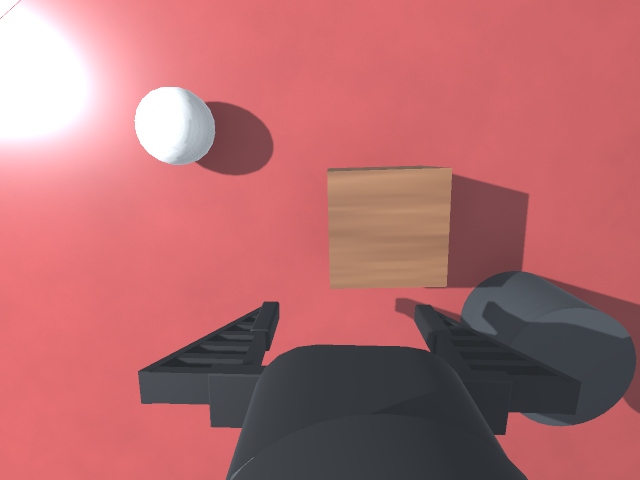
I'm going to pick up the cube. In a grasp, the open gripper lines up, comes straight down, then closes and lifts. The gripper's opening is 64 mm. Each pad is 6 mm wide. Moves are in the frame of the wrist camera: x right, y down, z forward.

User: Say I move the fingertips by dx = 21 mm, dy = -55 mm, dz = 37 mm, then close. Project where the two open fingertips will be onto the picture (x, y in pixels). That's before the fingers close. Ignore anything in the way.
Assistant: (322, 202) and (434, 204)

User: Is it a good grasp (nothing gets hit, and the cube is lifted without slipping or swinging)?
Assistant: Yes

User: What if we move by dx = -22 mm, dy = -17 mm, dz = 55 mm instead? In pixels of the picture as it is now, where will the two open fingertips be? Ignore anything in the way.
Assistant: (254, 266) and (357, 268)

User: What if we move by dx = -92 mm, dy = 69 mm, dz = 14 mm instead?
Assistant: (103, 438) and (227, 442)

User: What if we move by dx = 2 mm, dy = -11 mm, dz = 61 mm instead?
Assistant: (293, 275) and (393, 277)

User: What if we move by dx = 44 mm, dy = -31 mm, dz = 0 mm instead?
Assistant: (371, 244) and (506, 247)

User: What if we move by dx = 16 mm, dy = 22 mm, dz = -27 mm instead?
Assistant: (310, 377) and (470, 381)

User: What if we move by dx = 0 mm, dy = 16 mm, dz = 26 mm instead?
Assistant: (284, 329) and (402, 332)
